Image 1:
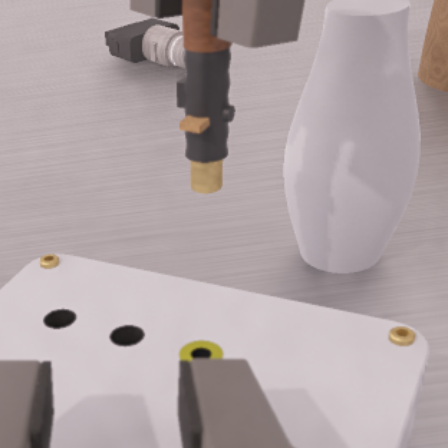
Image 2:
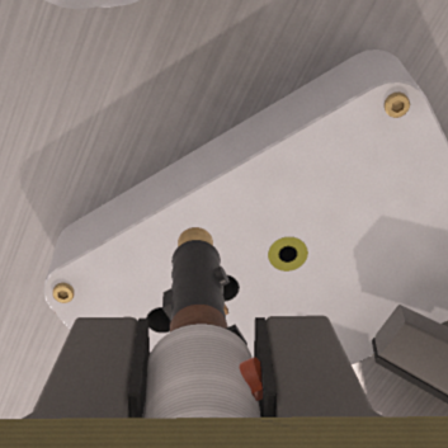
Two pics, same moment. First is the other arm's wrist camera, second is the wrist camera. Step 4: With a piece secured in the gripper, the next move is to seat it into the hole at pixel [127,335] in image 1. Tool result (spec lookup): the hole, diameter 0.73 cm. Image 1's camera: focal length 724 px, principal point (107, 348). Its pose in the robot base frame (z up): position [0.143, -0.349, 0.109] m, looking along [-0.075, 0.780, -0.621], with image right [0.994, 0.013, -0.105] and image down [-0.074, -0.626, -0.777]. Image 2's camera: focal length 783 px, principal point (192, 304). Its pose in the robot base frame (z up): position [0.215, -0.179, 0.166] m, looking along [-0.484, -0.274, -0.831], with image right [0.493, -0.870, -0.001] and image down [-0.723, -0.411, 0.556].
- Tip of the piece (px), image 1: (206, 186)
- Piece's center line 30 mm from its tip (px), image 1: (207, 31)
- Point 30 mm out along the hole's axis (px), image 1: (112, 204)
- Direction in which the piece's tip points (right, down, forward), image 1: [0.08, 0.78, 0.63]
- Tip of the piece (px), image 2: (195, 242)
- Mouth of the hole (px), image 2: (223, 288)
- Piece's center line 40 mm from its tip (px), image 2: (200, 378)
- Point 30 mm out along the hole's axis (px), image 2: (228, 372)
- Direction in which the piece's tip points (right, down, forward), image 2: [-0.02, -0.54, 0.84]
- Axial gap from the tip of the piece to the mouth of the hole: 23 mm
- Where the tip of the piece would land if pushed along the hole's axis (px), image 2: (195, 187)
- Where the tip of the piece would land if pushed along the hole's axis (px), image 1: (208, 281)
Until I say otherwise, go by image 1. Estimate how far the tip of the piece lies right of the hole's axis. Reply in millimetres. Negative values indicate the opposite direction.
18
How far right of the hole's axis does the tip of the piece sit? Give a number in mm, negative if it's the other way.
18
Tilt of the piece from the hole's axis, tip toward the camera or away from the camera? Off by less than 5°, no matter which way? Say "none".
none
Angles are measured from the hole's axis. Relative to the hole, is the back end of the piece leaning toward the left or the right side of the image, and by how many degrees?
Toward the right side, 2 degrees
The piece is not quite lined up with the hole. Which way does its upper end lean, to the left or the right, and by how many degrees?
To the right, 2°
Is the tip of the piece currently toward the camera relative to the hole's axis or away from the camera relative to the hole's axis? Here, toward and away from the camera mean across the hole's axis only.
Away
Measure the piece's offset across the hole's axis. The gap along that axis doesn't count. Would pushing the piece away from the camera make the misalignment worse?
Yes
